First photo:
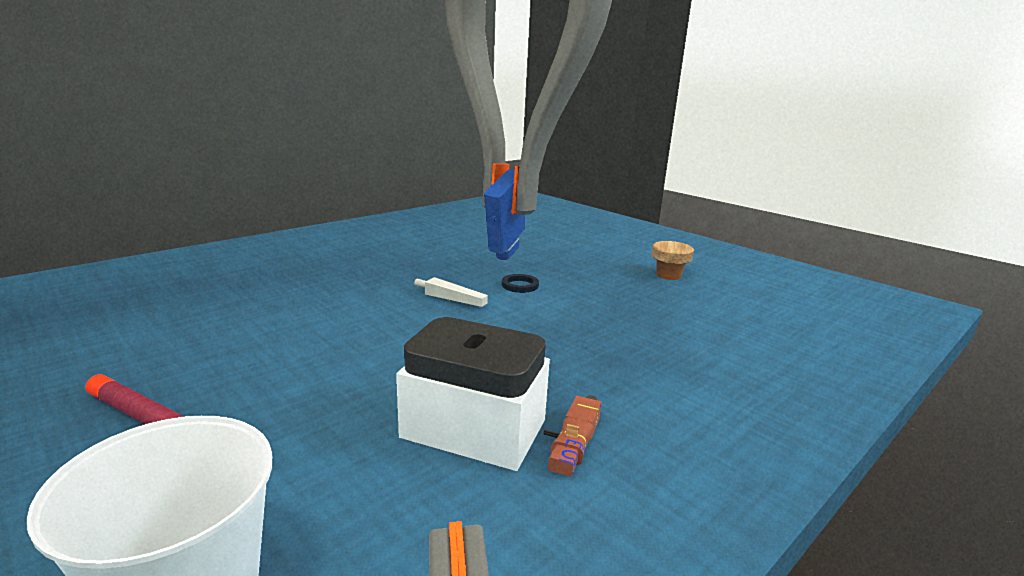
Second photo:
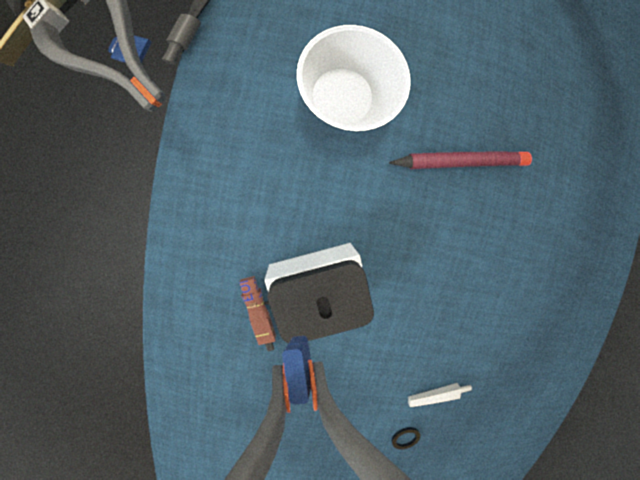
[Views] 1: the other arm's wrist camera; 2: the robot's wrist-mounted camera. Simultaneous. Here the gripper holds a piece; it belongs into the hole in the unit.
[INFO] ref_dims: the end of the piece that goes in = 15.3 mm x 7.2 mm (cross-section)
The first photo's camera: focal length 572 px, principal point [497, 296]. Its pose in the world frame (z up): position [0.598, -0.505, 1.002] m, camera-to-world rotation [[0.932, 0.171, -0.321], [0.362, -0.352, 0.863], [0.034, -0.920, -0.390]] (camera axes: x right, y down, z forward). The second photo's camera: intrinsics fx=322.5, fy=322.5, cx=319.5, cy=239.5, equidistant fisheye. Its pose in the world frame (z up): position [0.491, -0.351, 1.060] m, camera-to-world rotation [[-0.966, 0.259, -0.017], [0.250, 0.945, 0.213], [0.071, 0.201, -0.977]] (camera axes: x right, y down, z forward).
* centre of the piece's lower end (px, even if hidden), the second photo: [303, 355]
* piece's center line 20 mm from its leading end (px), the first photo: [505, 215]
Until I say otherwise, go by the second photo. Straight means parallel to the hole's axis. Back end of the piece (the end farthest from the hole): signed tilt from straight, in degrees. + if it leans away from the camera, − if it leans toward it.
-18°
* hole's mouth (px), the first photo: [474, 341]
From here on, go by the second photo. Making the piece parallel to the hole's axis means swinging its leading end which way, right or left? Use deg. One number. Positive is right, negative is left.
-4
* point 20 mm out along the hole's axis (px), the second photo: [327, 321]
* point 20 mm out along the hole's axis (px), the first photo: [475, 305]
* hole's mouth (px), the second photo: [324, 308]
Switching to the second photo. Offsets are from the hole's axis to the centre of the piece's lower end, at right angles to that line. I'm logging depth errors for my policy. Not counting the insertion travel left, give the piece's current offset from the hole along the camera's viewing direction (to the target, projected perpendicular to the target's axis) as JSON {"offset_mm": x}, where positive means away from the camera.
{"offset_mm": 2.9}
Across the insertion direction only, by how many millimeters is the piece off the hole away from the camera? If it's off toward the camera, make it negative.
+2.9 mm
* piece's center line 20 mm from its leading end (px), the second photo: [299, 366]
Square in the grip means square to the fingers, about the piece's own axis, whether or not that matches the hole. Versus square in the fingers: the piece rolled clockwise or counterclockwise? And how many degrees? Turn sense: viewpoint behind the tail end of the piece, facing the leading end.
3 degrees counterclockwise
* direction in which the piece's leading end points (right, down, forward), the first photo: [0.05, 0.76, 0.65]
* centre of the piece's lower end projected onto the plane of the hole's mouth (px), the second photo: [301, 314]
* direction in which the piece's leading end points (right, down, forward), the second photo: [0.04, 0.10, 0.99]
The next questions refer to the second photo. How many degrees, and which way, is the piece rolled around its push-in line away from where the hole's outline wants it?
8° clockwise.
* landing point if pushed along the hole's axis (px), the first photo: [503, 346]
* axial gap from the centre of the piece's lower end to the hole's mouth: 51.0 mm
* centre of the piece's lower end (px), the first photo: [507, 251]
